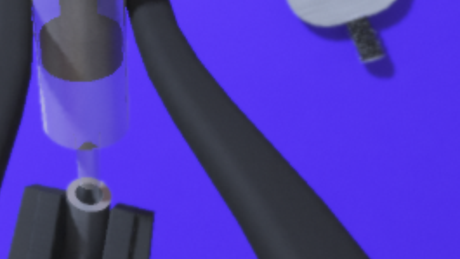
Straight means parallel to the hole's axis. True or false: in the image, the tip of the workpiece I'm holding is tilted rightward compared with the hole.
True
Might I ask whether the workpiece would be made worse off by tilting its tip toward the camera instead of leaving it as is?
Yes
